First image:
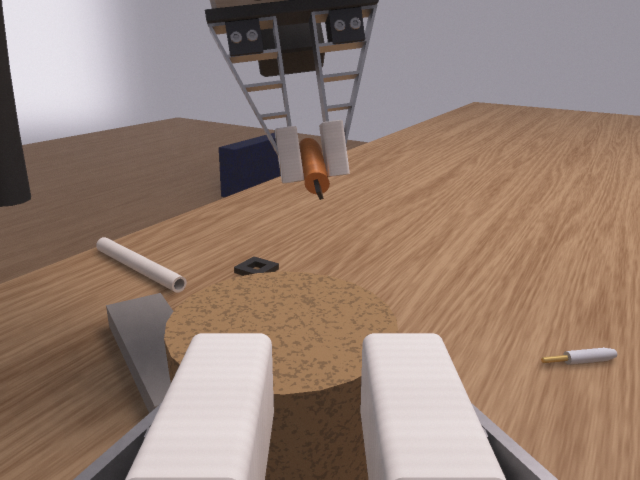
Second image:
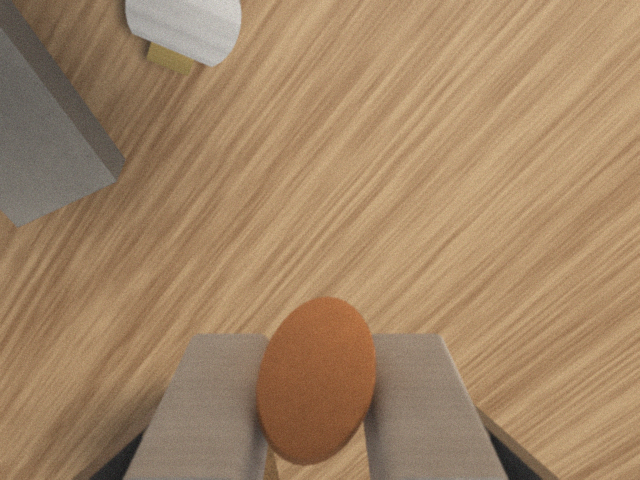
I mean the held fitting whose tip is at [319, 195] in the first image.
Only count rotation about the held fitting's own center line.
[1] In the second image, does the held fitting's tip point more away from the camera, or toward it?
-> away
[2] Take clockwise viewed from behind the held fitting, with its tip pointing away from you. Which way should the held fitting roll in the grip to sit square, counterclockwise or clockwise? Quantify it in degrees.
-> 15° counterclockwise
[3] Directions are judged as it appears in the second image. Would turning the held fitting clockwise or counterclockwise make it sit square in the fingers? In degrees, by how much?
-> 15° counterclockwise
